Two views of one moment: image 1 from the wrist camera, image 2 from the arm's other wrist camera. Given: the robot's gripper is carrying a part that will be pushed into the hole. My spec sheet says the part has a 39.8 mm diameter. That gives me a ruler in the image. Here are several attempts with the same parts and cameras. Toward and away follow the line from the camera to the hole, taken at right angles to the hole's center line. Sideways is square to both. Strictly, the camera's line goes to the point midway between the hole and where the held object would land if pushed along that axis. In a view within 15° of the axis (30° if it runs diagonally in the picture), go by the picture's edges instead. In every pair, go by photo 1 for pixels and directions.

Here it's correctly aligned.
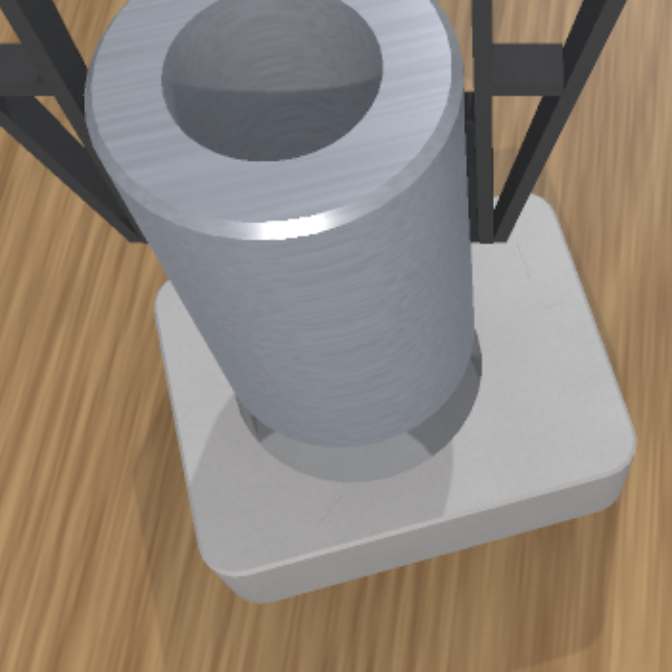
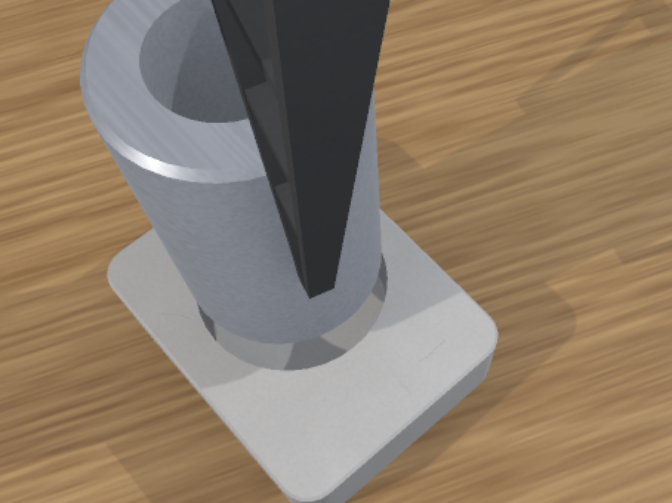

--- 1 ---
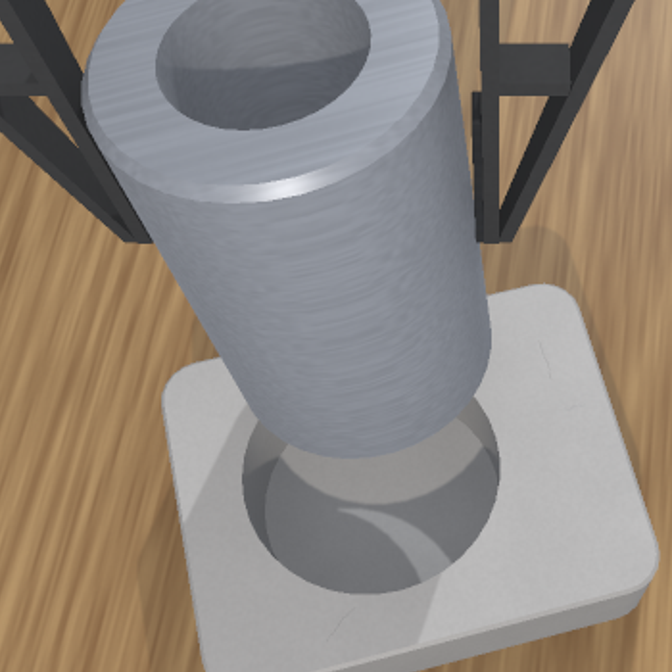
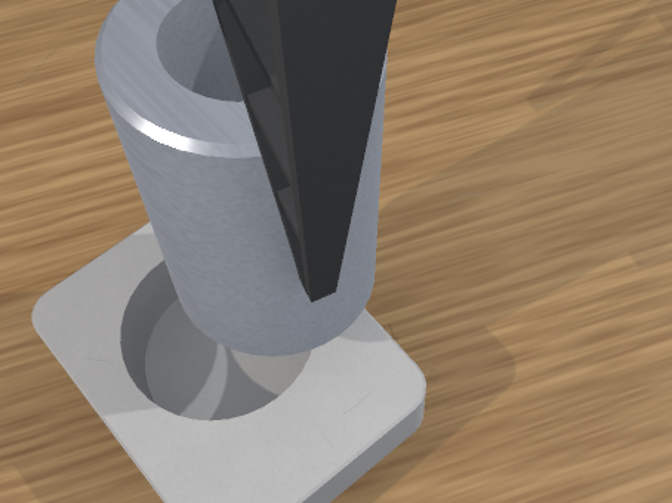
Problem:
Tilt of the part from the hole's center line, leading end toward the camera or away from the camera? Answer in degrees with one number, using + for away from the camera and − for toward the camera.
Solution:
-6.8

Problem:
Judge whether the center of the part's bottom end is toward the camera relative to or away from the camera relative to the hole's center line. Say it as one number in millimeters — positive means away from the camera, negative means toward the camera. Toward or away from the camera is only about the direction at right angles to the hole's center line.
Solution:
15
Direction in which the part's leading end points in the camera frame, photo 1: [0.07, 0.45, 0.89]

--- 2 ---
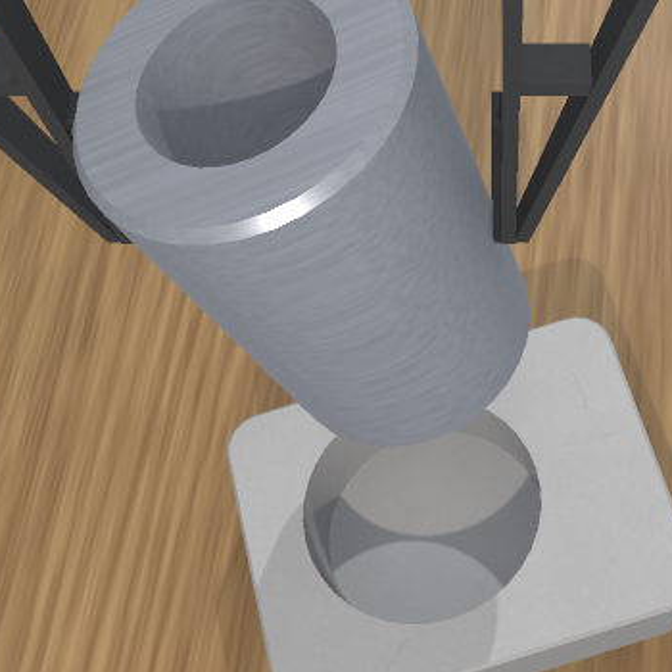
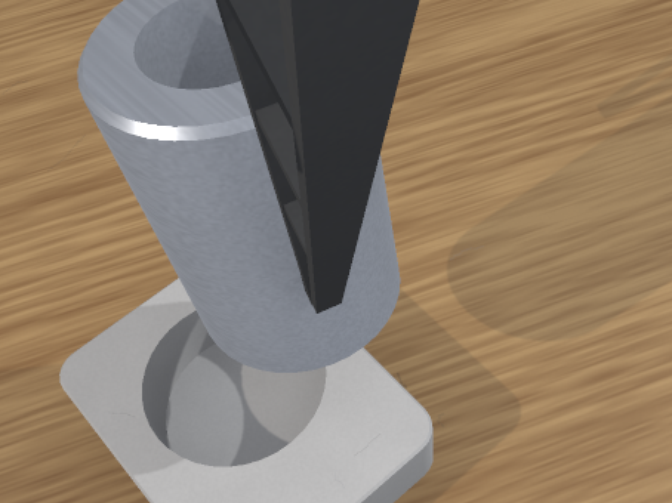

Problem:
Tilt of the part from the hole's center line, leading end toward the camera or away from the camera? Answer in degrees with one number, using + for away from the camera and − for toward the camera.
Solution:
-3.2

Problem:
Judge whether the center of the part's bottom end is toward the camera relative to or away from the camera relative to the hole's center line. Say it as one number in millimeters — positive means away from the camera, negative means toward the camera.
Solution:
18
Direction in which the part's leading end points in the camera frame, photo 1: [0.24, 0.35, 0.91]

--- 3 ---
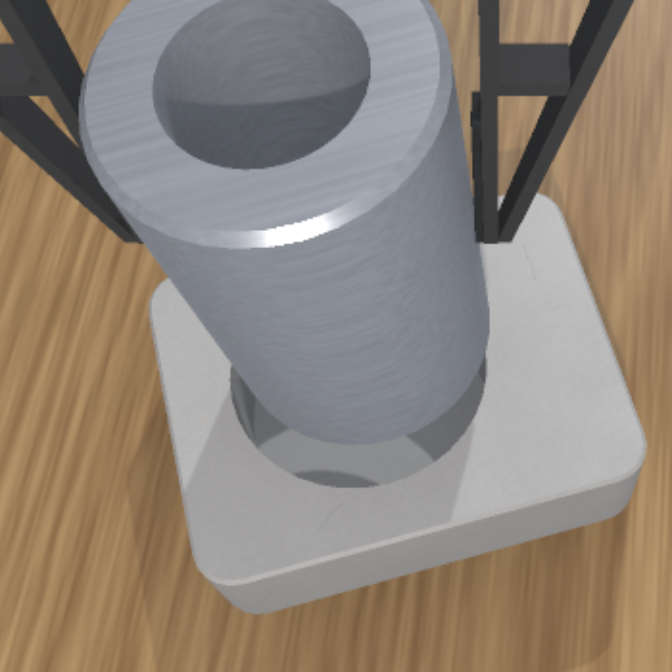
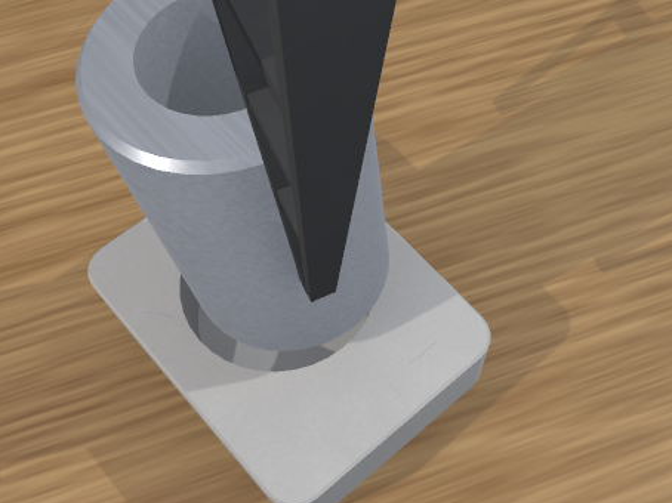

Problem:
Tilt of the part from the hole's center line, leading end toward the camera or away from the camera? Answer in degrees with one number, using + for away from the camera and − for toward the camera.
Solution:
1.2

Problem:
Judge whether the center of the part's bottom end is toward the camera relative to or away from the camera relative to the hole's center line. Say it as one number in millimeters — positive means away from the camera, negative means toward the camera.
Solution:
3
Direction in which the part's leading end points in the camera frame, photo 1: [0.06, 0.34, 0.94]

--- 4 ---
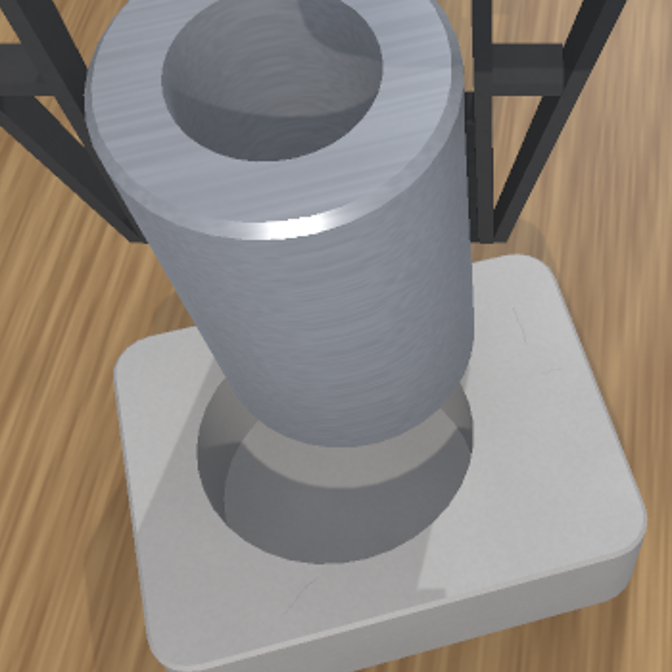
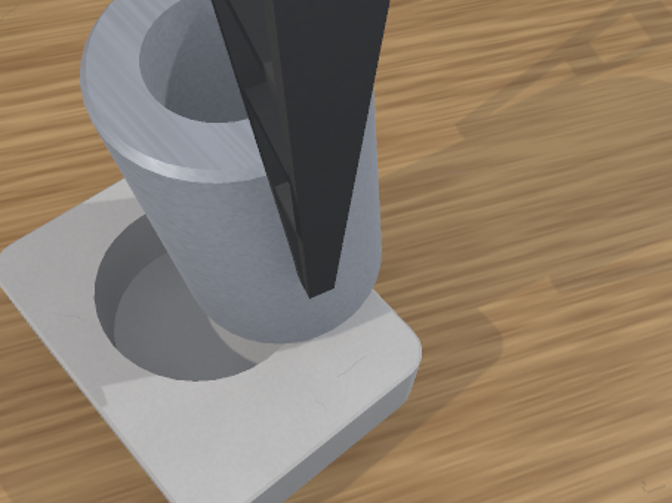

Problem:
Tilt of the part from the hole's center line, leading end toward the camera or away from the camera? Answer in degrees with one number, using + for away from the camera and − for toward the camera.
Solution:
6.6

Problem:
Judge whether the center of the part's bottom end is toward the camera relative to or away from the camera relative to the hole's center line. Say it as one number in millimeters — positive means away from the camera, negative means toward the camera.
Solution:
16
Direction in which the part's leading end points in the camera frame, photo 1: [0.00, 0.36, 0.93]
